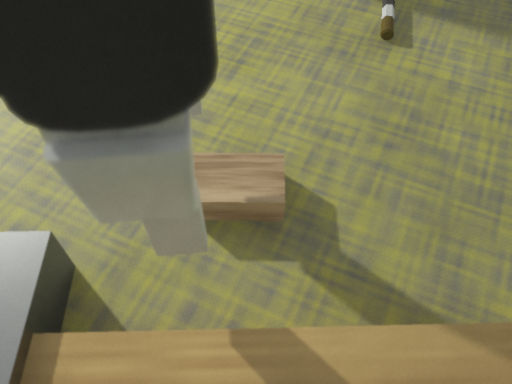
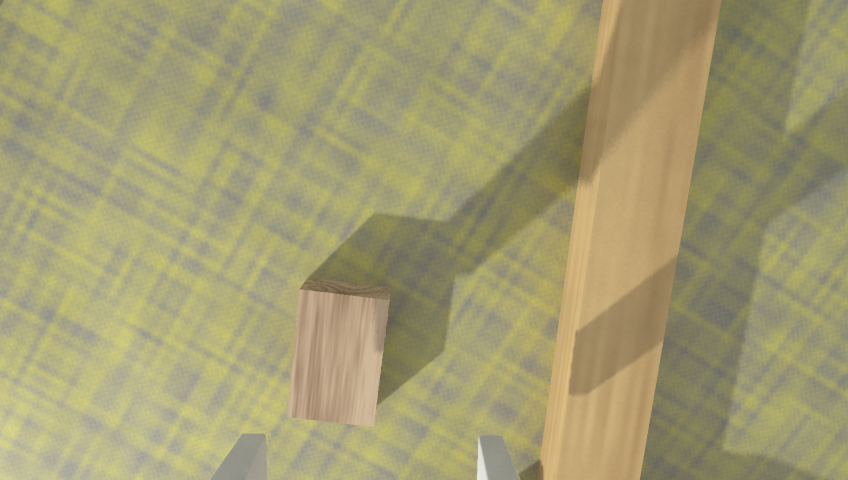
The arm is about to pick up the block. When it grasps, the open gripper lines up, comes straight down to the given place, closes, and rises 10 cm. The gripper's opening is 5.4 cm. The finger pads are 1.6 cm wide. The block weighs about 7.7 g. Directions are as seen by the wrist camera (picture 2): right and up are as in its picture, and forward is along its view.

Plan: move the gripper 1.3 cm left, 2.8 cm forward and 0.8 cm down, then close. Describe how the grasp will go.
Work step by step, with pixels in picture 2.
Open fingertips: (248, 454) and (428, 456)
Their height above the table: 0.8 cm
Way in: clear.
Between the pads: nothing. They close 0.4 cm to the side of it.
Answer: The fingers miss it, and close on air.
